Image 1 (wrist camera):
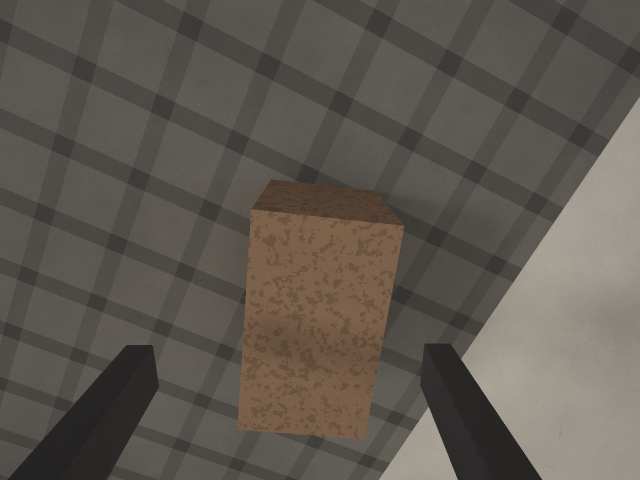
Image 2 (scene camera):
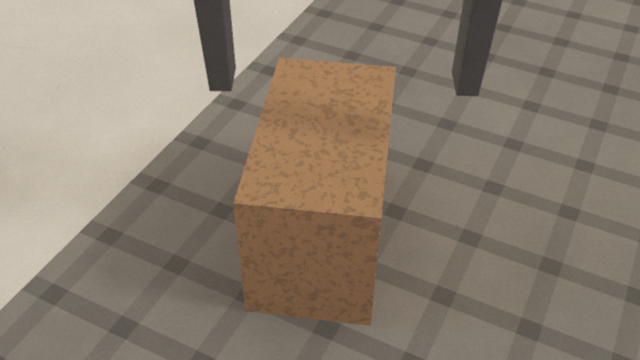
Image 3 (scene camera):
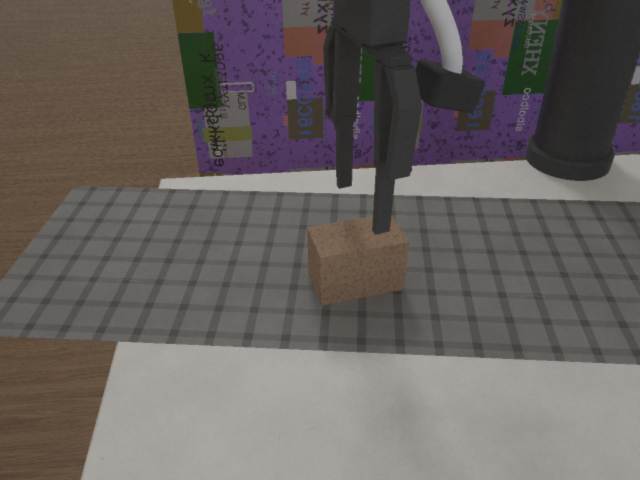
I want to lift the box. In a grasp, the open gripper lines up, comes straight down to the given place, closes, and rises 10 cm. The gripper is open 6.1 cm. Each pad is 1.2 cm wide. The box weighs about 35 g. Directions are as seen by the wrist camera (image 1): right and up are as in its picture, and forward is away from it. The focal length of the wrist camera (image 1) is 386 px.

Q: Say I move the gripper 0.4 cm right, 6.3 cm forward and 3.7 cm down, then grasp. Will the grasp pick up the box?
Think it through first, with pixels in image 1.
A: Open fingertips: [235, 407] and [391, 405]
Their height above the table: 2.1 cm
Way in: clear.
Between the pads: nothing. They close 0.6 cm to the side of it.
Answer: No.

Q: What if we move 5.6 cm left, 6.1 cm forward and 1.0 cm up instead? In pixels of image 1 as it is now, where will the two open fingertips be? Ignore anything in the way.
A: [78, 289] and [237, 288]

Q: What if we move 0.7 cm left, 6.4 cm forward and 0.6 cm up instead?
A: [207, 299] and [362, 298]
